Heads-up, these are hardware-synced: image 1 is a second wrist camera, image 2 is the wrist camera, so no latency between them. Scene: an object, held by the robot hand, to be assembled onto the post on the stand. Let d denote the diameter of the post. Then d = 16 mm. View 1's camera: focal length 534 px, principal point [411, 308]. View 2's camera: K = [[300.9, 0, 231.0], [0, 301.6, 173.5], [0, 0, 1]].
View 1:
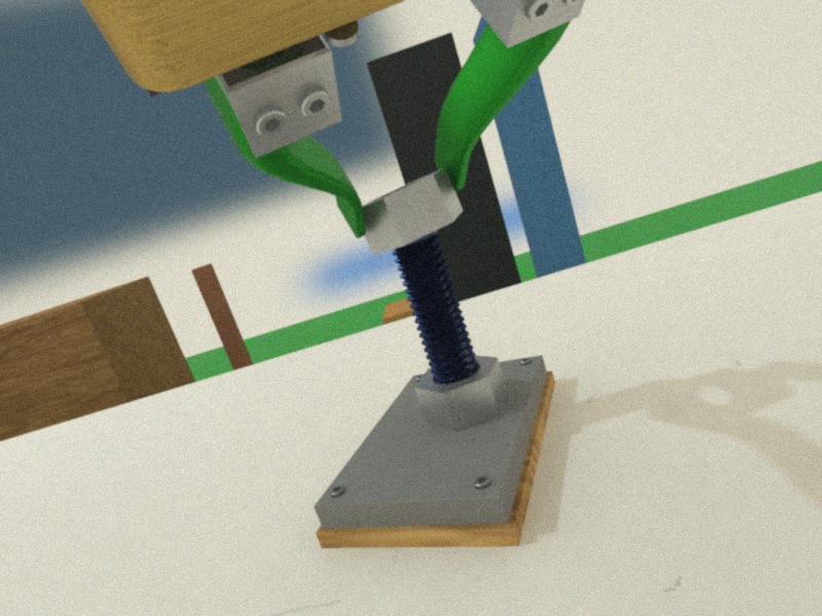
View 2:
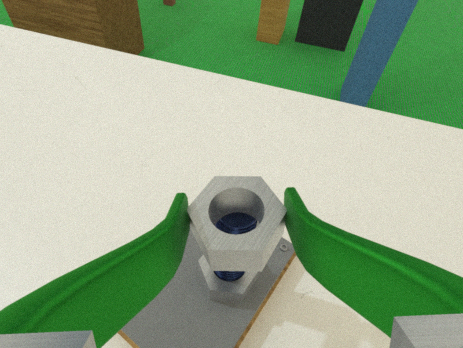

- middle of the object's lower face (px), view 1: [418, 232]
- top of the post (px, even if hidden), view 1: [412, 237]
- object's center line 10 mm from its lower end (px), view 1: [404, 200]
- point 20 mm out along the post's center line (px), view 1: [392, 174]
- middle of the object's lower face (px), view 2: [237, 233]
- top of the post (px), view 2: [238, 208]
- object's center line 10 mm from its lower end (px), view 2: [236, 216]
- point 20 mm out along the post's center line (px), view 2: [243, 171]
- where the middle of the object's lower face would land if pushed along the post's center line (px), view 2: [237, 236]
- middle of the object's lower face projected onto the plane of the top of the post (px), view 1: [420, 238]
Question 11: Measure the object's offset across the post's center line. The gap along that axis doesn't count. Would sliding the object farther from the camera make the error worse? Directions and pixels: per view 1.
No
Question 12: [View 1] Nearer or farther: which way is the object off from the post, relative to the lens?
Nearer
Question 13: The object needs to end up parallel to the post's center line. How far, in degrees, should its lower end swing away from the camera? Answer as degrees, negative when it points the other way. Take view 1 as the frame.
-1
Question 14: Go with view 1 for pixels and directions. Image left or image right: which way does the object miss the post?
Image right
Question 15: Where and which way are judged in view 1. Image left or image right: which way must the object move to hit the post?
Image left
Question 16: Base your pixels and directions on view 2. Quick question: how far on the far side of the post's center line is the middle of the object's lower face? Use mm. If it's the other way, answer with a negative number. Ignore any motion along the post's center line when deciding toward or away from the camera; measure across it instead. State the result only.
-11
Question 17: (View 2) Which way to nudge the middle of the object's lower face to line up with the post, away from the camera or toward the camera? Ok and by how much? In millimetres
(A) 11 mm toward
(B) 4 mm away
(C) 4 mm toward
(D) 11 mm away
D
